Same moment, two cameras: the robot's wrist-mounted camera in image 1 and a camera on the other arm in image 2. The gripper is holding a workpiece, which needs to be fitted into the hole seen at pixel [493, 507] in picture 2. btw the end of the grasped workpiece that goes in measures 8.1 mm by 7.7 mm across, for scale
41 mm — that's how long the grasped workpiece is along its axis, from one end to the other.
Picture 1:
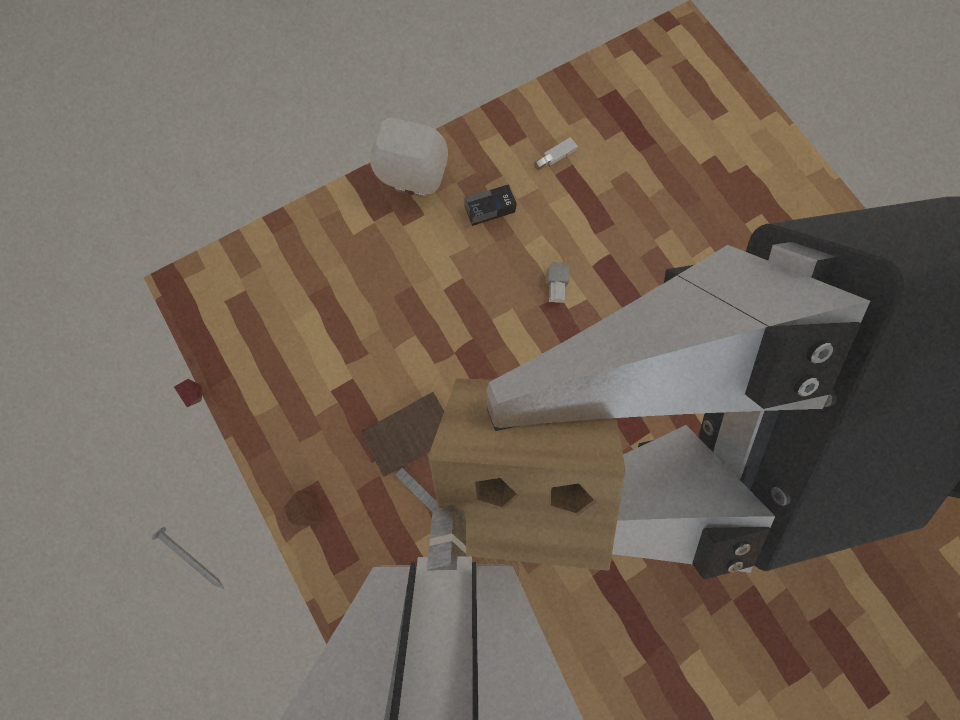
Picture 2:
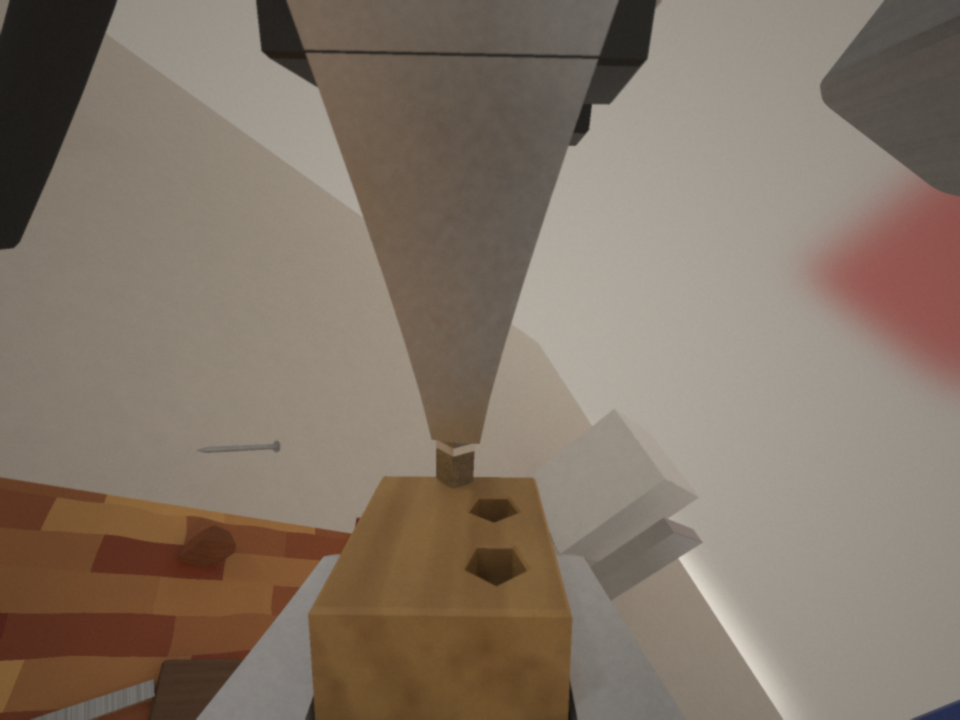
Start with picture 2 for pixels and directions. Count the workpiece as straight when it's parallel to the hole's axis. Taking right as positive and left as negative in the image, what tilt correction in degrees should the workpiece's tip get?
2.2°
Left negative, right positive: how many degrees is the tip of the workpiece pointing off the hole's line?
-2.2°
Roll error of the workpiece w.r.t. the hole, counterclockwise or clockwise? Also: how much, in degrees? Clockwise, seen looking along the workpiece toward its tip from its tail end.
clockwise, 4.5°
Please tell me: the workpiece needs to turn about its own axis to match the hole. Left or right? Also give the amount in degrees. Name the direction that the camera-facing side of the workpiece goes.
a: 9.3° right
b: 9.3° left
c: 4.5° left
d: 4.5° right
d
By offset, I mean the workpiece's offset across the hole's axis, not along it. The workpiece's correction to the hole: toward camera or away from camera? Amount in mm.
Toward camera, 11.3 mm.
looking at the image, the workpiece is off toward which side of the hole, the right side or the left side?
the left side
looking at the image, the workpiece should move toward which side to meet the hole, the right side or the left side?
the right side
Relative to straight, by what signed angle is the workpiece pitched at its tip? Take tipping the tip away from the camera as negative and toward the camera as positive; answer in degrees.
-10.2°
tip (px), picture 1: x=448, y=516
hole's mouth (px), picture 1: x=493, y=493
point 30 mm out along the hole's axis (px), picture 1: x=470, y=641
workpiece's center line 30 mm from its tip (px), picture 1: x=439, y=658
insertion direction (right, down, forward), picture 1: [0.15, -0.53, 0.83]
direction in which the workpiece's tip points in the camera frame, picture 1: [-0.02, -0.49, 0.87]
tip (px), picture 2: x=455, y=477
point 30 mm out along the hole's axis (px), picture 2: x=494, y=352
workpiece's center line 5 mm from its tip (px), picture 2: x=455, y=457
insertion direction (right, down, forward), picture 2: [0.00, 0.99, 0.16]
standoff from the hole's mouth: 0.08 cm
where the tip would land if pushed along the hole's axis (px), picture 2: x=455, y=481
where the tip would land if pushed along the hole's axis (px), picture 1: x=448, y=513
